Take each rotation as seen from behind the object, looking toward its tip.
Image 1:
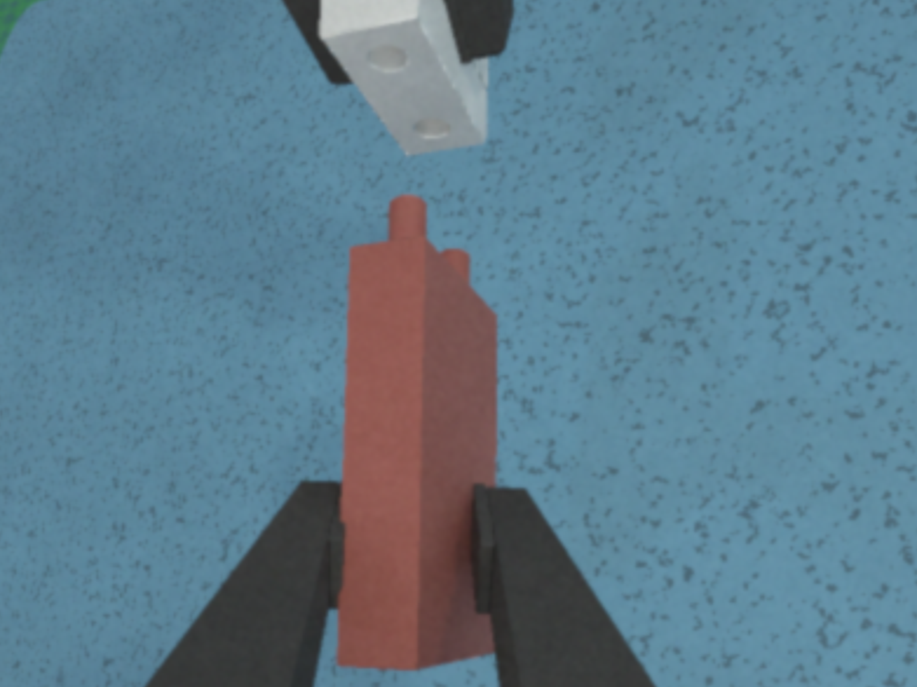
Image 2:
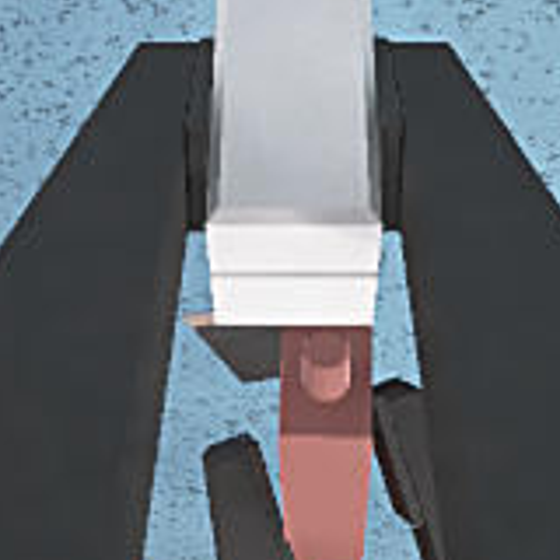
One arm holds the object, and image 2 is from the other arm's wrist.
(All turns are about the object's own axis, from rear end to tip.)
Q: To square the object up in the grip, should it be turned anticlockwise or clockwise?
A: Clockwise
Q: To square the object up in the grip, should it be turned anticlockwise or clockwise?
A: Clockwise
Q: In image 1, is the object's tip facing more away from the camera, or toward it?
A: Away
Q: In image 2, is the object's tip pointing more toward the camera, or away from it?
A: Toward
